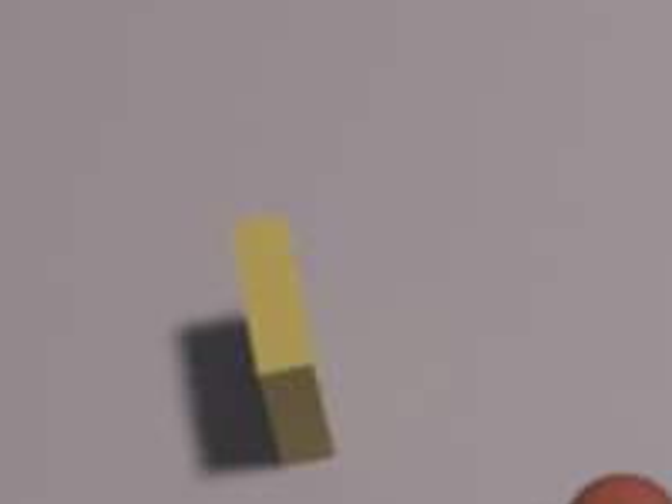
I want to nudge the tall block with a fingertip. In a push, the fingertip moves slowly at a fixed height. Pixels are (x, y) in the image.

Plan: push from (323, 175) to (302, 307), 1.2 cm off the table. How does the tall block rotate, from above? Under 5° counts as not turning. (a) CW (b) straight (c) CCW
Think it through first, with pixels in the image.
In the image, it goes mostly down.
The center of mass is at (284, 342). Projected to the push's height, it's at (291, 371).
The push's line passes through the center of mass.
Pushing down, through the center of mass, slides it with almost no turn.
Answer: b
